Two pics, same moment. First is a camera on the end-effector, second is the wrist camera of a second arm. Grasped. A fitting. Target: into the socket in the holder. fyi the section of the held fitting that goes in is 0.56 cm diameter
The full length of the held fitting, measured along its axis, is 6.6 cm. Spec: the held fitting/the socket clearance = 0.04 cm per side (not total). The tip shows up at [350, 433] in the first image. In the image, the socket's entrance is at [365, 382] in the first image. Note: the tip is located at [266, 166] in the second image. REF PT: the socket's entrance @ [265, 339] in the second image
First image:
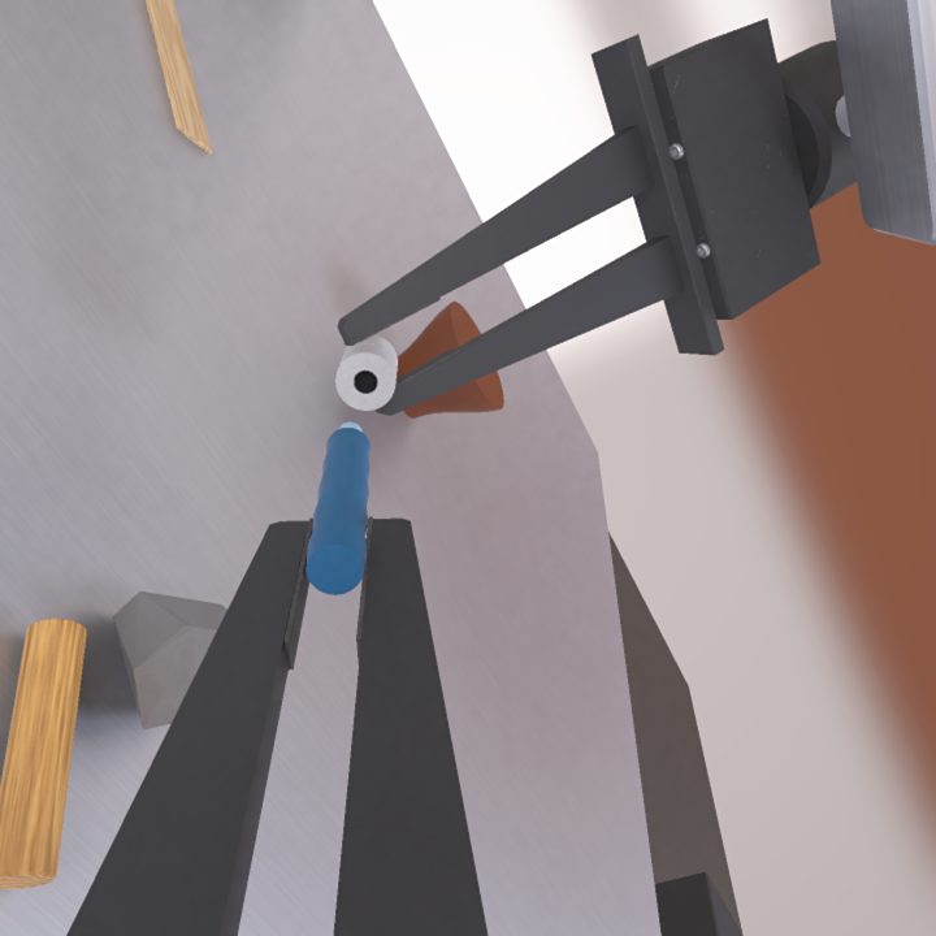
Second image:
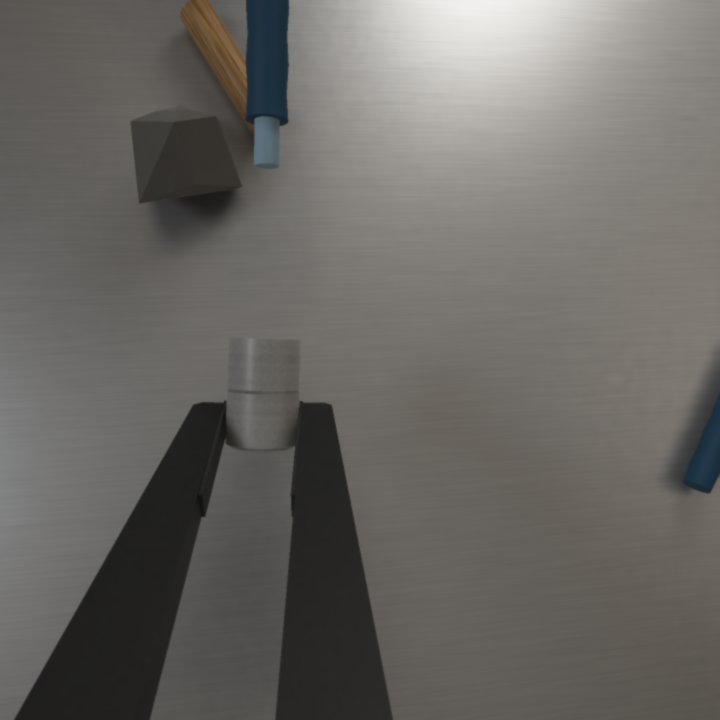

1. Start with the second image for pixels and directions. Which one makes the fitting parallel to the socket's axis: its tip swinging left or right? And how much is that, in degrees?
Left, 1 deg
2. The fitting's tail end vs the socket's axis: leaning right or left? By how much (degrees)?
Left, 1 deg
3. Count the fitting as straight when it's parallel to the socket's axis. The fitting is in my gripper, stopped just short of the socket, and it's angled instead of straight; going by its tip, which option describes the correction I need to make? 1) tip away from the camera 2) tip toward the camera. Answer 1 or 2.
2
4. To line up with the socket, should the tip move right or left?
Right
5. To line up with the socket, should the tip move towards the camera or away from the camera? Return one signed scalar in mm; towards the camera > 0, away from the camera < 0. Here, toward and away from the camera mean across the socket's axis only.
1.8
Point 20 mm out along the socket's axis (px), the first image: [360, 403]
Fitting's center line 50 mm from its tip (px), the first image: [339, 526]
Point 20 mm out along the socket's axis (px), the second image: [268, 249]
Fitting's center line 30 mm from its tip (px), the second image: [267, 29]
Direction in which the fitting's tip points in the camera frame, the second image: [-0.01, 1.00, 0.06]
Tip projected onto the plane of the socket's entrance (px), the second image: [261, 338]
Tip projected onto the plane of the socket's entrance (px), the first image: [361, 387]
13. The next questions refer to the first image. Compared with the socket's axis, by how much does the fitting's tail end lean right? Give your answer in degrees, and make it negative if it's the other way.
2
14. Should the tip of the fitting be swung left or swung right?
It should be swung right.
